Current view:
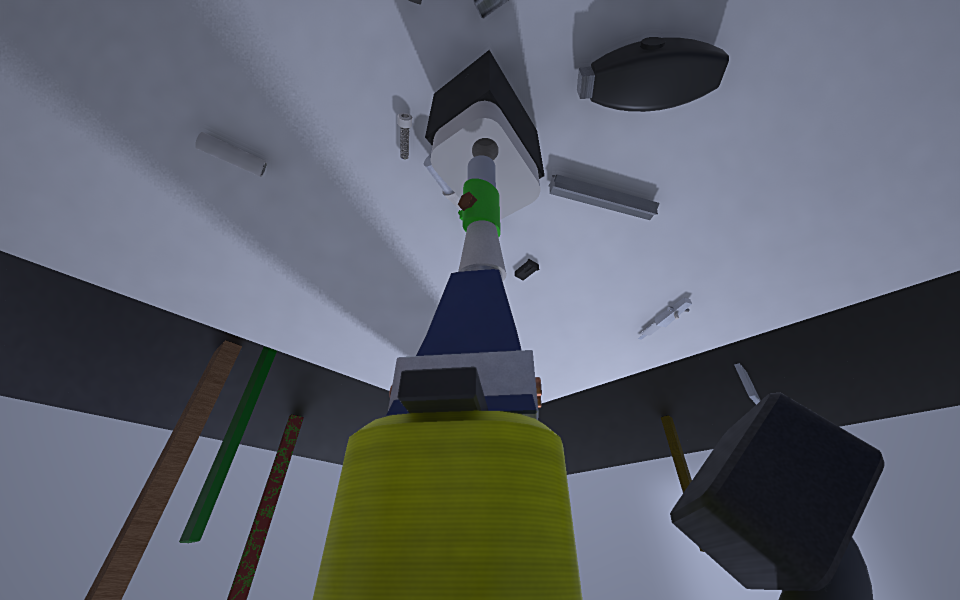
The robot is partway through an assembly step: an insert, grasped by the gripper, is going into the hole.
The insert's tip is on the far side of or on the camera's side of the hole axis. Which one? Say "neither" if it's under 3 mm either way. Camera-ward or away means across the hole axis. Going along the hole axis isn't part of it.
neither
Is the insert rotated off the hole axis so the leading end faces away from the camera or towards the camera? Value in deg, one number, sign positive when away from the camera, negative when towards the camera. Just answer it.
-13
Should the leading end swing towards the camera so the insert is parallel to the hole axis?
no
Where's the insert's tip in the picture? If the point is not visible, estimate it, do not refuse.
(481, 165)
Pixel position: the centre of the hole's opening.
(485, 150)
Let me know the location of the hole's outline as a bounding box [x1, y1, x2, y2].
[471, 137, 498, 162]
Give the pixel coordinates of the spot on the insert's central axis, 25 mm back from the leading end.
(481, 207)
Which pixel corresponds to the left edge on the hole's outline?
(471, 150)
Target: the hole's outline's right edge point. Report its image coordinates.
(498, 150)
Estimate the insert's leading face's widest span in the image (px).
26
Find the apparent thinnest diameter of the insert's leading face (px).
20
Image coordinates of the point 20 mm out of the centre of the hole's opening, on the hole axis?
(485, 174)
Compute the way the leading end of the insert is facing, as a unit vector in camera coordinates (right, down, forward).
[-0.01, -0.91, 0.43]
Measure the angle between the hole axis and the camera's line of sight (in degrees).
30
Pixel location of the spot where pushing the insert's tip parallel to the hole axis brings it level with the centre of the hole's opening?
(481, 150)
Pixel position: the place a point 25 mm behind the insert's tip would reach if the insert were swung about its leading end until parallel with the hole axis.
(480, 198)
